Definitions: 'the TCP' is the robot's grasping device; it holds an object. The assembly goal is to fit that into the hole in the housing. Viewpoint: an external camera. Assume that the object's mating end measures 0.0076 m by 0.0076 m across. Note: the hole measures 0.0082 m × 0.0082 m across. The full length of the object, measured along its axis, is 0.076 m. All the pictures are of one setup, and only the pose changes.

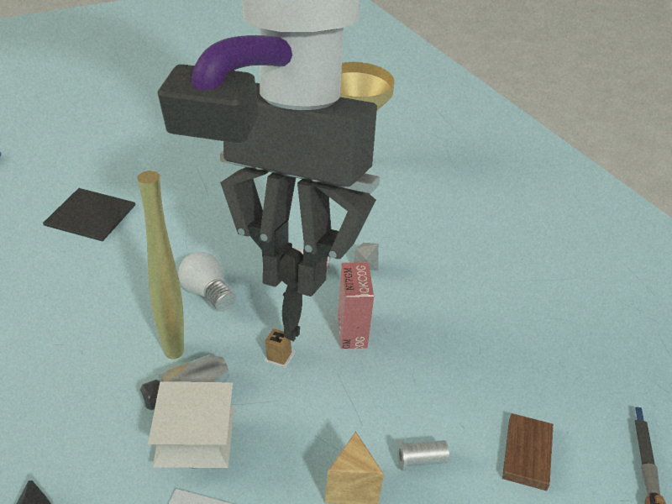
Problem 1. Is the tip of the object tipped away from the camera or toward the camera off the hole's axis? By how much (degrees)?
away, 5°

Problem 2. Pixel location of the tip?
[291, 335]

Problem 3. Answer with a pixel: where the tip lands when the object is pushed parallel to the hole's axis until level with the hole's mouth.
[292, 338]

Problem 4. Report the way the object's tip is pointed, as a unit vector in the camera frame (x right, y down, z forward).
[-0.05, 0.73, 0.68]

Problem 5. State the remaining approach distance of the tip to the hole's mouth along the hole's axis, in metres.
0.003 m

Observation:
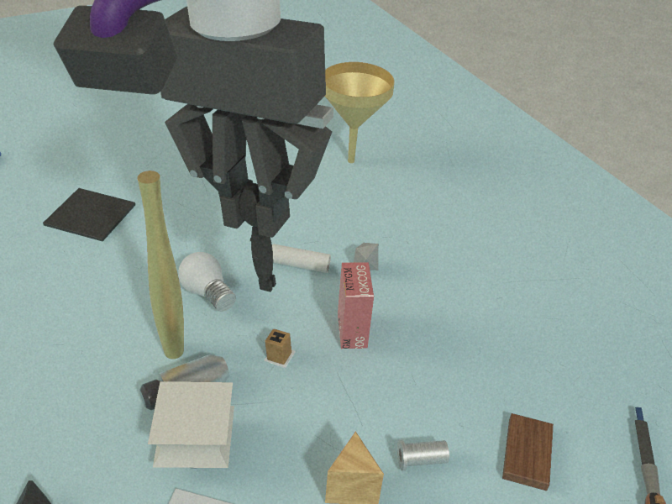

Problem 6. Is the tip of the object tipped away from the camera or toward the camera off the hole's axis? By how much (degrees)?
away, 1°

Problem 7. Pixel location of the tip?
[268, 287]

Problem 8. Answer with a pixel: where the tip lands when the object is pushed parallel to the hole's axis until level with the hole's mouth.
[274, 341]

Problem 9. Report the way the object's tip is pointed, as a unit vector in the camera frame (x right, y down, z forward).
[0.06, 0.76, 0.64]

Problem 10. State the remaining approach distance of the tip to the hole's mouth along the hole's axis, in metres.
0.049 m

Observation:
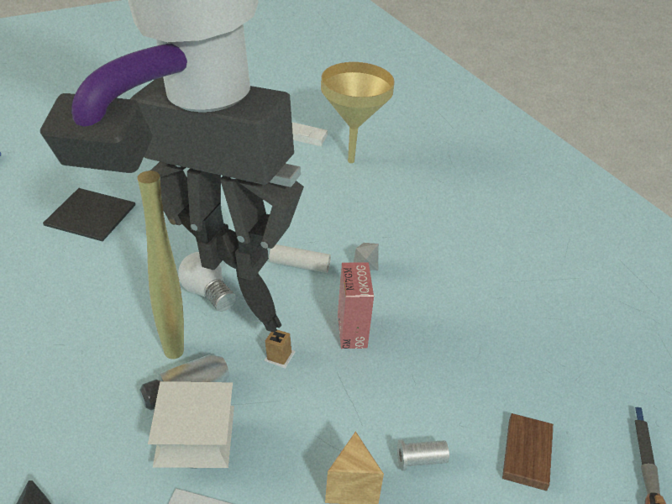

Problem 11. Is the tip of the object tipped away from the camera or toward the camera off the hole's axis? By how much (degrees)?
toward, 12°

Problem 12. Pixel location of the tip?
[274, 328]

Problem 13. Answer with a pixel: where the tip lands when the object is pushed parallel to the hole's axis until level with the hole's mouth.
[276, 342]

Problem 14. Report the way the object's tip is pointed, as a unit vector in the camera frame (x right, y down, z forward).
[0.36, 0.81, 0.46]

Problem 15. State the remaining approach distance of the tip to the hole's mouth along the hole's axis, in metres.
0.013 m

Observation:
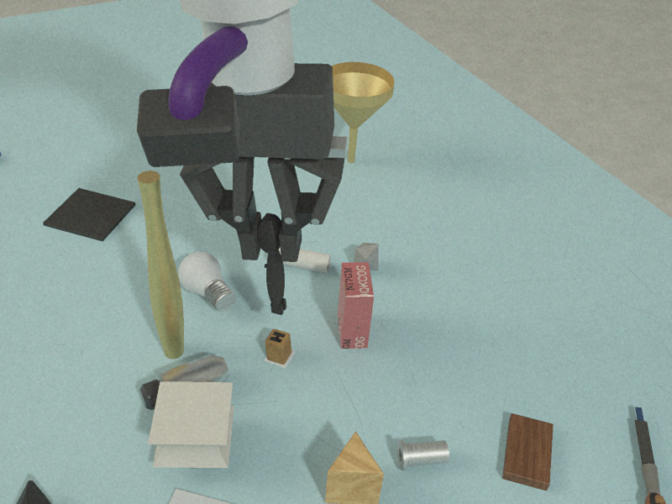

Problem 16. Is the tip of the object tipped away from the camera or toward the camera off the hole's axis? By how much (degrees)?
0°

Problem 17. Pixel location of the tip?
[279, 310]

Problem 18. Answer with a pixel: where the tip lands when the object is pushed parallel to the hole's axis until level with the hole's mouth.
[281, 332]

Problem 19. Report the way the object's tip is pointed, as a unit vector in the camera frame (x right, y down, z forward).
[0.03, 0.78, 0.63]

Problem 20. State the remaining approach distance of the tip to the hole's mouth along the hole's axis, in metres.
0.020 m

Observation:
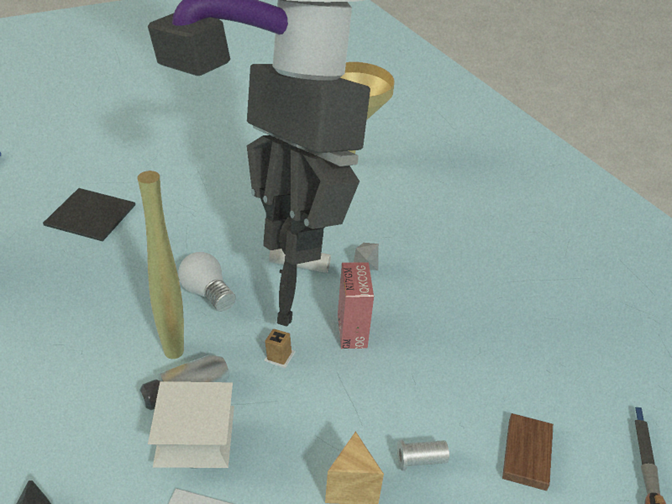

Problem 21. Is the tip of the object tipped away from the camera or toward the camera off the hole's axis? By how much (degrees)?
toward, 17°

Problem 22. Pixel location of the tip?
[284, 323]

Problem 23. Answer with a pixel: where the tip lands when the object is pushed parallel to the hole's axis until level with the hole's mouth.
[284, 325]

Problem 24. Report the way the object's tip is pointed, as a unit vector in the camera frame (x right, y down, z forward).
[-0.11, 0.93, 0.36]

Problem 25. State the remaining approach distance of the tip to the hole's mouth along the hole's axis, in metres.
0.002 m
